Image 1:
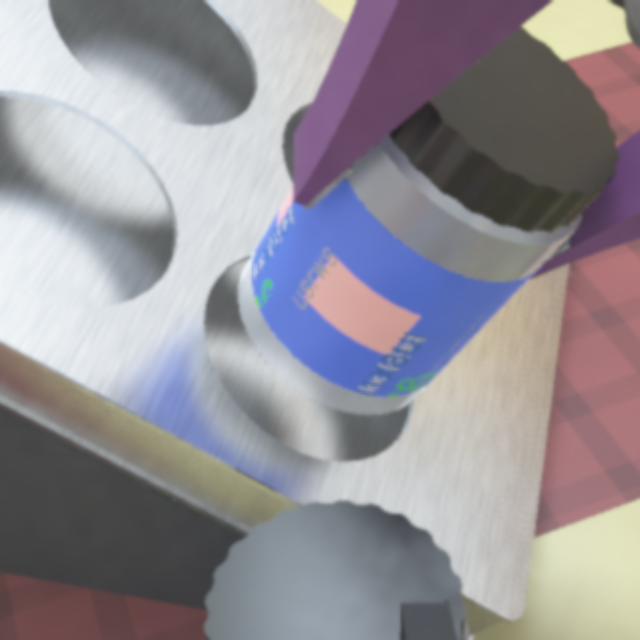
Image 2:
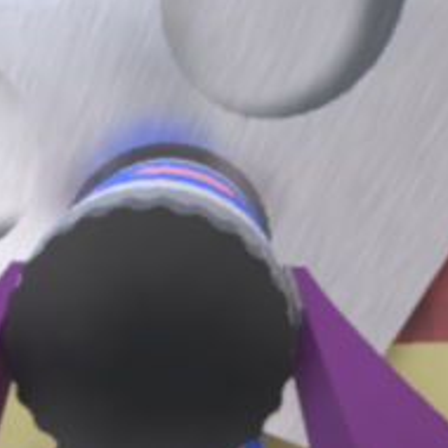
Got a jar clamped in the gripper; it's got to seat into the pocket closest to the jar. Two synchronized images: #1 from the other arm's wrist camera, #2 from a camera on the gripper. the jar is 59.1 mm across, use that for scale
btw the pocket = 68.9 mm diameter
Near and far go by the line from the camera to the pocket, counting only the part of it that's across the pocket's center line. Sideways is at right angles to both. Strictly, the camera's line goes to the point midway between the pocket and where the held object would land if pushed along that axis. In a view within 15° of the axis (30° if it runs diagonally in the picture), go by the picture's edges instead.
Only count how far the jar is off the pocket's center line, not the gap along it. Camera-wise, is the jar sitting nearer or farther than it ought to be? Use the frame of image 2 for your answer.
nearer
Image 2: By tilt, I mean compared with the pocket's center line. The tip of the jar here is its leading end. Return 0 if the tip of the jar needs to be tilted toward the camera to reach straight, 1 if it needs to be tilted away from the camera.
0
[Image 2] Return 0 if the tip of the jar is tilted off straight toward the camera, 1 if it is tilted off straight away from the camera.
1
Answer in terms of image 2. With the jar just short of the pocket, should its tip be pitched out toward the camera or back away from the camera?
Out toward the camera
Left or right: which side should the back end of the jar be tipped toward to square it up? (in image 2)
Right
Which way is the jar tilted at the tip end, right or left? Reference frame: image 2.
Right
